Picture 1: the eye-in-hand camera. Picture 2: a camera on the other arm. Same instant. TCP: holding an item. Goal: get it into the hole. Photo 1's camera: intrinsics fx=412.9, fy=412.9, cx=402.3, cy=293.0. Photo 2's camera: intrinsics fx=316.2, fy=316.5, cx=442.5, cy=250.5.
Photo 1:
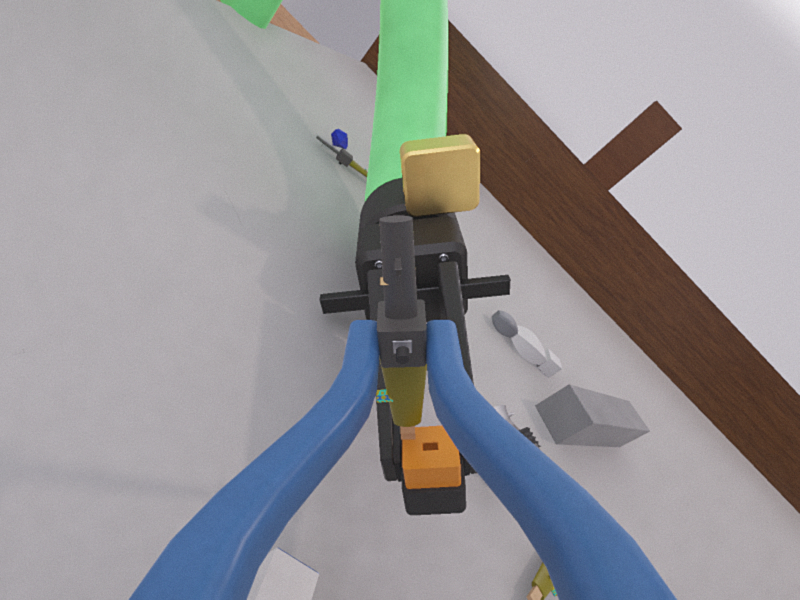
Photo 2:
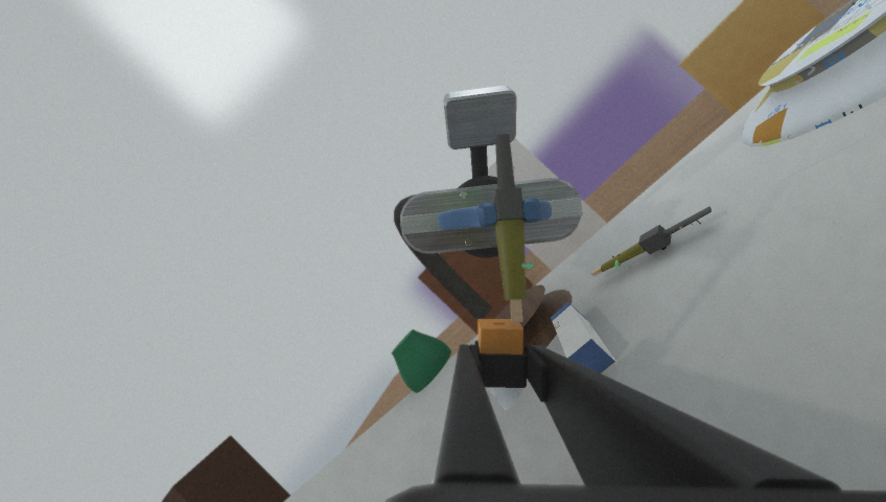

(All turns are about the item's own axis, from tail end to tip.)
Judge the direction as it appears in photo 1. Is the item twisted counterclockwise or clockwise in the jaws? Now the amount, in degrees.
Counterclockwise, 1°
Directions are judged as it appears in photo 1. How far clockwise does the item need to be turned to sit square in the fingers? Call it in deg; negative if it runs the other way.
+1
